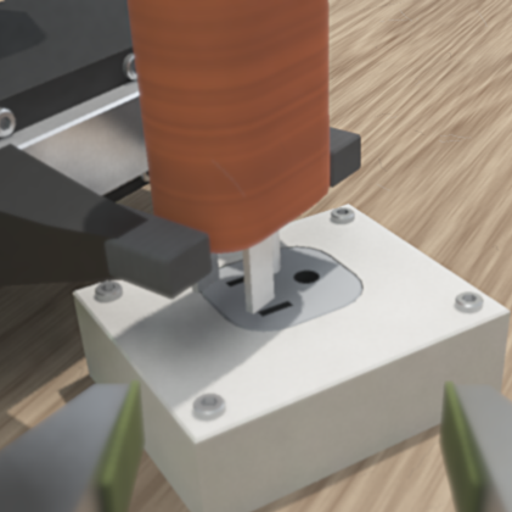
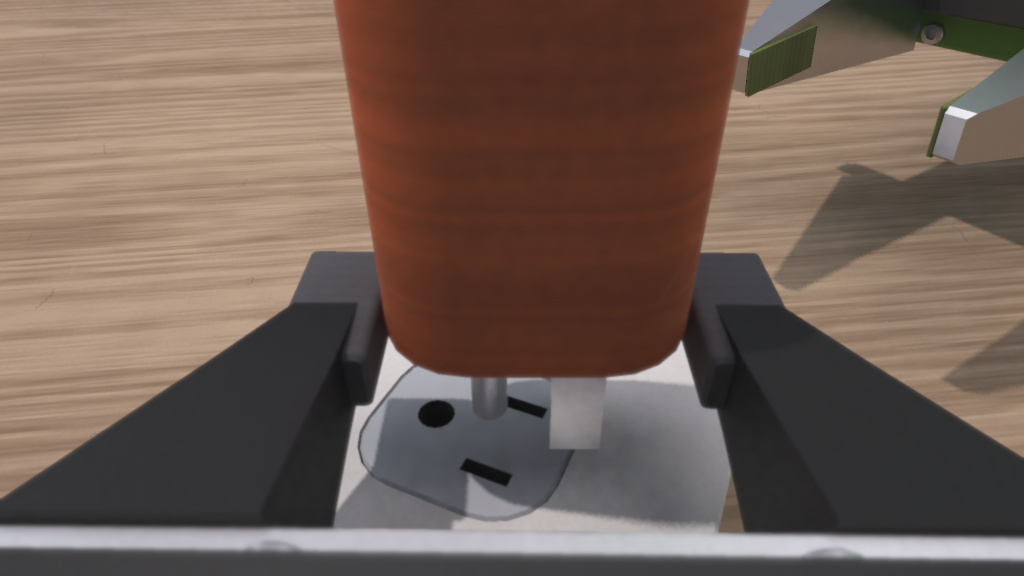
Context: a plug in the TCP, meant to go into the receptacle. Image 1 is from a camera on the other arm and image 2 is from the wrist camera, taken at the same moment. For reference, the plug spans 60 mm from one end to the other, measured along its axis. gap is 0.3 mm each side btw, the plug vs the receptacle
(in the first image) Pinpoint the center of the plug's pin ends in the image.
[249, 283]
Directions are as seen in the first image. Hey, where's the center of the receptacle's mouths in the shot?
[281, 285]
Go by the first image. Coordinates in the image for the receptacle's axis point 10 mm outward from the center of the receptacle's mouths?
[279, 241]
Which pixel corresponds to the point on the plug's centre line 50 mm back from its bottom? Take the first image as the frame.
[232, 12]
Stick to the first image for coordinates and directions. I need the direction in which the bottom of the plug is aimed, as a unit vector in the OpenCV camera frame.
[0.01, 0.83, 0.56]
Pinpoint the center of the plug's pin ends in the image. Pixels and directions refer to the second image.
[533, 409]
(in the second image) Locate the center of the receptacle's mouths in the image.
[472, 426]
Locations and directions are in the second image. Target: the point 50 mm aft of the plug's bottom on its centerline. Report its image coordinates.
[538, 31]
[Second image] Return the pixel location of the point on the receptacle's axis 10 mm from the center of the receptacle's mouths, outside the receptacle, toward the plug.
[469, 375]
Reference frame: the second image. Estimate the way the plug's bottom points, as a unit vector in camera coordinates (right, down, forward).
[0.02, 0.80, 0.60]
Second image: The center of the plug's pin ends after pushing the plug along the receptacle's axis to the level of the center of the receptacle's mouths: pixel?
[532, 431]
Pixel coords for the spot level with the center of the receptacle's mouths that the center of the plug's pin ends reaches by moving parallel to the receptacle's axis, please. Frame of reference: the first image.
[251, 304]
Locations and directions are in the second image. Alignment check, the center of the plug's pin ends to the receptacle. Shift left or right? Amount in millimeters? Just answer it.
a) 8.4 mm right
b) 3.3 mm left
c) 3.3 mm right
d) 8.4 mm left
d
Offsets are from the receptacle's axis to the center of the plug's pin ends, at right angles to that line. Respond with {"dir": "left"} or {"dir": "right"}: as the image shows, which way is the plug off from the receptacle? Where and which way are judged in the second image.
{"dir": "right"}
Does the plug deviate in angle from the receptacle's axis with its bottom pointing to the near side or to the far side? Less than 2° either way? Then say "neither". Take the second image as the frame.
neither
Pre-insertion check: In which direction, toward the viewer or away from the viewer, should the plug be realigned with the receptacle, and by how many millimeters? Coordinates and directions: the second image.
Away from the viewer, 1.2 mm
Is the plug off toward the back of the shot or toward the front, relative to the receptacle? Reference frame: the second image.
Toward the front
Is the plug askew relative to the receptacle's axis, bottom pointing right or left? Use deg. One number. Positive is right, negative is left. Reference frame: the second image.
0
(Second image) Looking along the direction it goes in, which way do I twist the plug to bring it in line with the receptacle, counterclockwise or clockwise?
Twist it 23° clockwise.
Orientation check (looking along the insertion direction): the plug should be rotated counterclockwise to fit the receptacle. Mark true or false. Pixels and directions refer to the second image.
False
